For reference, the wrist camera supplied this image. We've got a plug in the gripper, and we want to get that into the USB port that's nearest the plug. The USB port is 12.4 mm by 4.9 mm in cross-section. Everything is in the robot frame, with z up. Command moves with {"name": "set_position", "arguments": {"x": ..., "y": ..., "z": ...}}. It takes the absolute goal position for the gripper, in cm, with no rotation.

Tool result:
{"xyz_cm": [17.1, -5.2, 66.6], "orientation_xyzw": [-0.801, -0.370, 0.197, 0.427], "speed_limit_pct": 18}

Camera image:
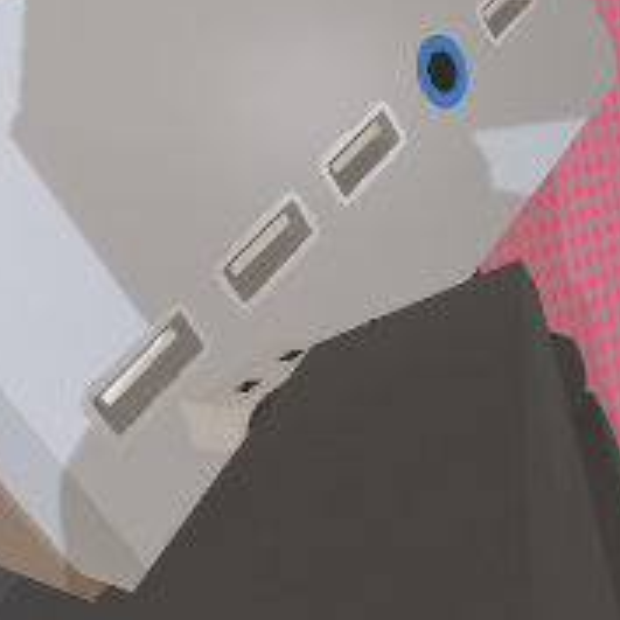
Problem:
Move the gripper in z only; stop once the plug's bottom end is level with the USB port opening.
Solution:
{"name": "set_position", "arguments": {"x": 17.1, "y": -5.2, "z": 65.3}}

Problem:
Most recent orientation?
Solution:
[-0.801, -0.370, 0.197, 0.427]

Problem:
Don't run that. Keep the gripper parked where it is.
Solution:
{"name": "set_position", "arguments": {"x": 17.1, "y": -5.2, "z": 66.6}}
